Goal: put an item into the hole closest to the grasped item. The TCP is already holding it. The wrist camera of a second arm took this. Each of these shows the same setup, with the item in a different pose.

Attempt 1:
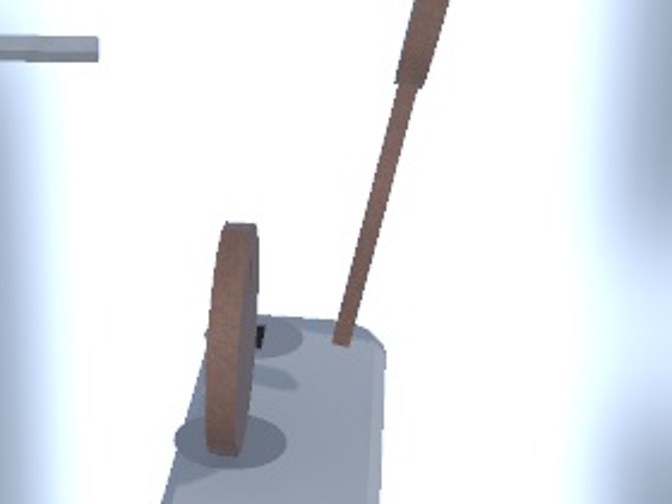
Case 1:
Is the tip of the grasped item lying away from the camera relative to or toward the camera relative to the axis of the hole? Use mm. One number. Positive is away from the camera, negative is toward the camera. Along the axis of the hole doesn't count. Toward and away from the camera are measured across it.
-14.0

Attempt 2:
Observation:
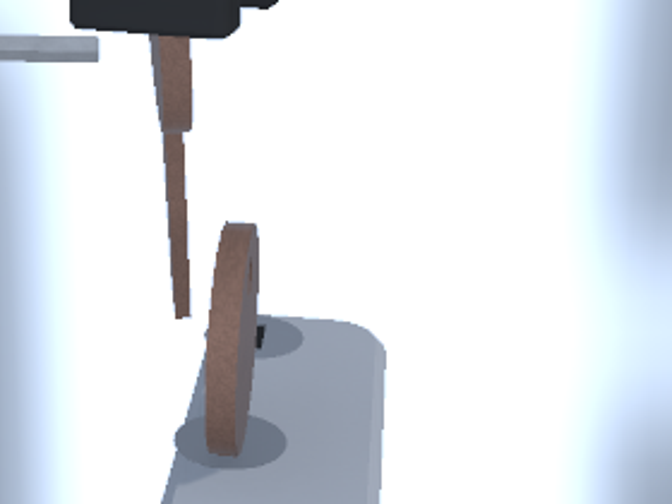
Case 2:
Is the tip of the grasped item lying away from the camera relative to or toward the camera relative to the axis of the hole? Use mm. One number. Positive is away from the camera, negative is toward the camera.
3.5

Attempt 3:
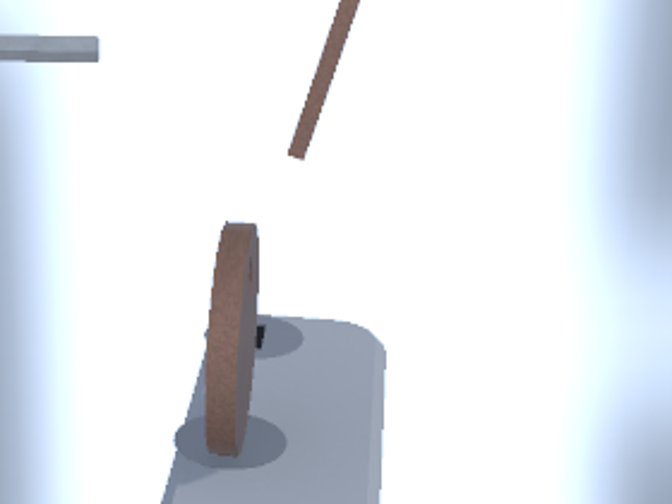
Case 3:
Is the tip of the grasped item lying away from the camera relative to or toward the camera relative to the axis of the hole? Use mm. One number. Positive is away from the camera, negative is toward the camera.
0.8

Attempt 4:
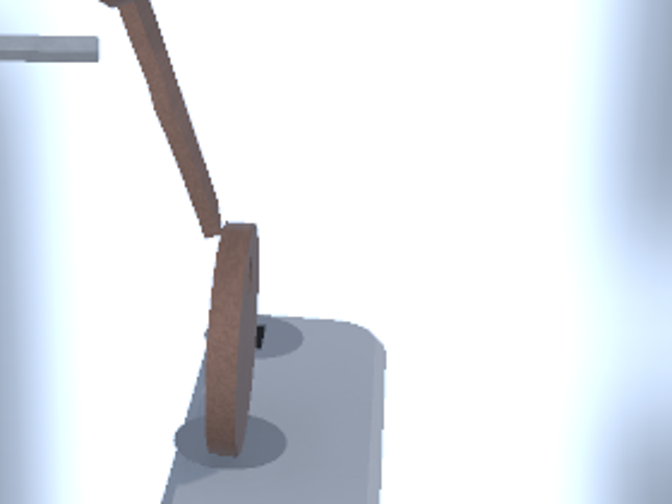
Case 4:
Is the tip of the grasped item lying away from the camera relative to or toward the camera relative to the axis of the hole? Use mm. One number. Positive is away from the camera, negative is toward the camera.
5.5

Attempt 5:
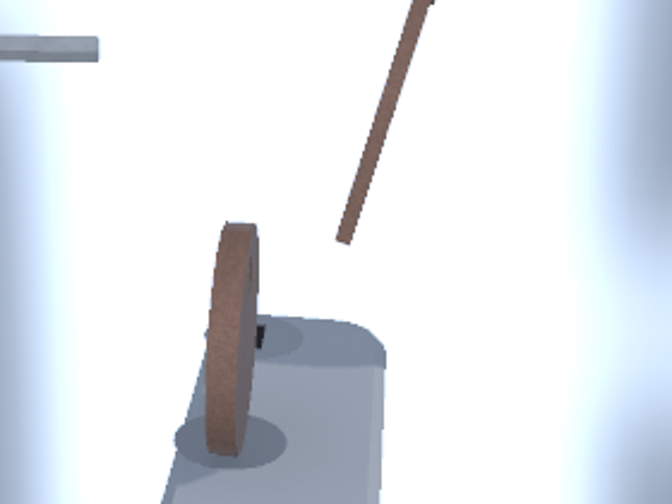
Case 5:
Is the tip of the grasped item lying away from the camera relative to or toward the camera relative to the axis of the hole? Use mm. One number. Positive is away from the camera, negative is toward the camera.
4.2

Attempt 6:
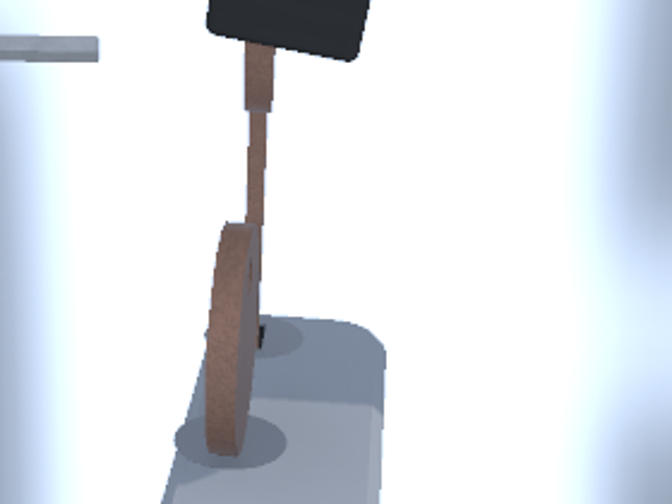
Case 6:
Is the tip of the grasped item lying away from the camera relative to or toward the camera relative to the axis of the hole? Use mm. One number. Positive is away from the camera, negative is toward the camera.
-3.8

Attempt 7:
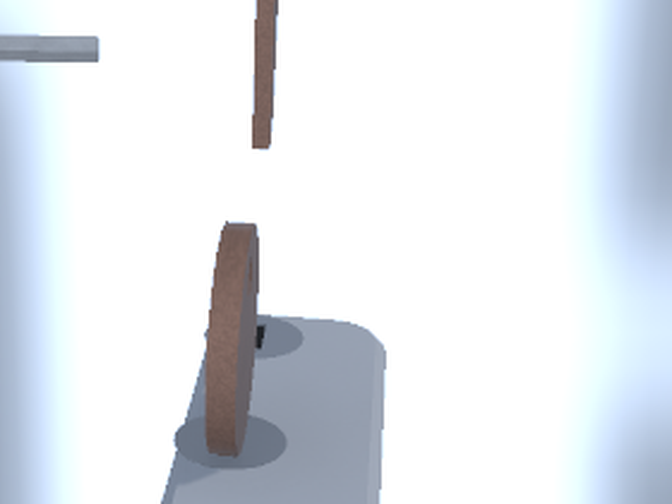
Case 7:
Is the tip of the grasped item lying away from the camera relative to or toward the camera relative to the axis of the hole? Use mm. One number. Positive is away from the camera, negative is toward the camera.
0.0

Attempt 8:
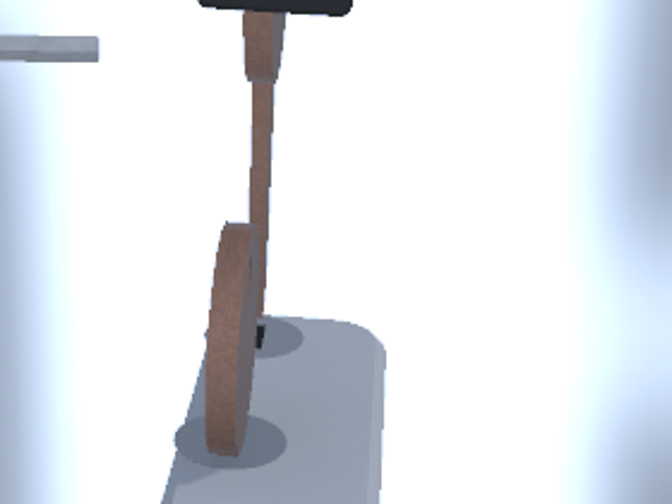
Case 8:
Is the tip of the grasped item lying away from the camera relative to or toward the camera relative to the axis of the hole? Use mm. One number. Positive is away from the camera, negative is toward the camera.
0.0
